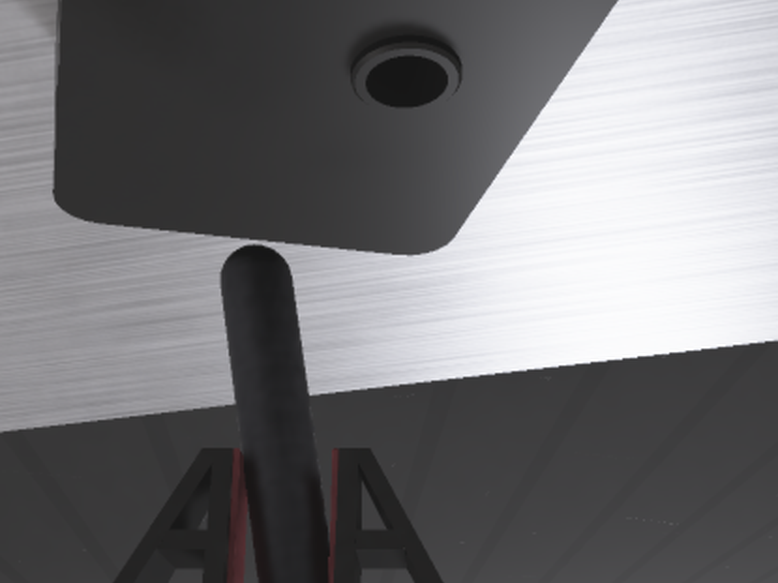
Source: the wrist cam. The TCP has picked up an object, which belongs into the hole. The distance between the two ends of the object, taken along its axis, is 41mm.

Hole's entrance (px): (406, 82)
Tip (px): (252, 249)
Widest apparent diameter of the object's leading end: 33 px
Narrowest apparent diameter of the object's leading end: 15 px
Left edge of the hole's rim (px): (365, 83)
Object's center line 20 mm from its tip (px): (274, 417)
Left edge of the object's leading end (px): (235, 250)
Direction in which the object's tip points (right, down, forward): [-0.16, -0.96, 0.22]
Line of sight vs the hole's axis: 54.0°
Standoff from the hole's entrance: 10 mm
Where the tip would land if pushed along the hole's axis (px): (249, 171)

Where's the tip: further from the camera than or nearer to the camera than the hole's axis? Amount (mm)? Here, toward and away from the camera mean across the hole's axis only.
16 mm further

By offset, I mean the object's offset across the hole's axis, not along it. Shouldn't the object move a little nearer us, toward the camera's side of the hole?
Yes

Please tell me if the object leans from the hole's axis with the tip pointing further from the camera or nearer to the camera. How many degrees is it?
1.8° nearer

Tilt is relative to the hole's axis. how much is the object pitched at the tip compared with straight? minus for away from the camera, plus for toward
+1.8°

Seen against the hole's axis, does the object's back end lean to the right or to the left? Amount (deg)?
5.2° right
